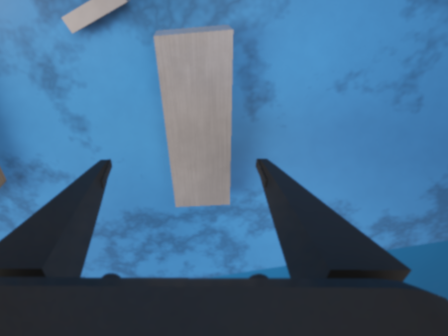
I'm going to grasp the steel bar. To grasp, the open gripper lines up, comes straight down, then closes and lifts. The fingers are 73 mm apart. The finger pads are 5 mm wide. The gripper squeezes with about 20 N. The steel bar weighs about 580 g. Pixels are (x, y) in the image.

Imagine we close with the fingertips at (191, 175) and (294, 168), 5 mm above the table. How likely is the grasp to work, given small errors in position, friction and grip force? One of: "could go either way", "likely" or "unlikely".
unlikely
